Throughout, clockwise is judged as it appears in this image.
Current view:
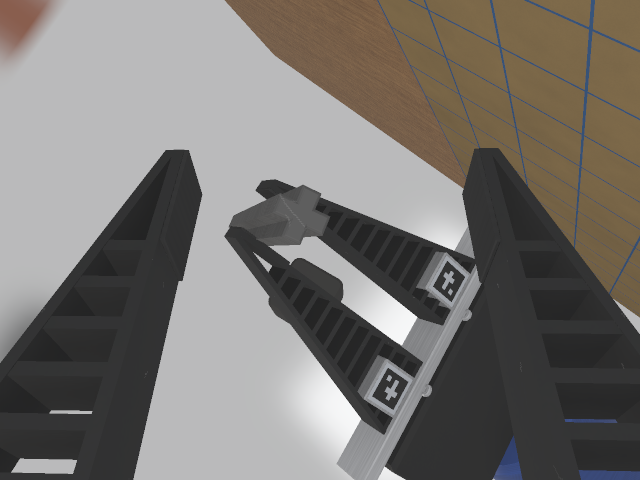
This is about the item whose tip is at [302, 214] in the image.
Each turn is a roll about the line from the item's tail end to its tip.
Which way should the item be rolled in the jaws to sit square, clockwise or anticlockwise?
Clockwise

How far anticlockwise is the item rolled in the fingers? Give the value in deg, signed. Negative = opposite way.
11
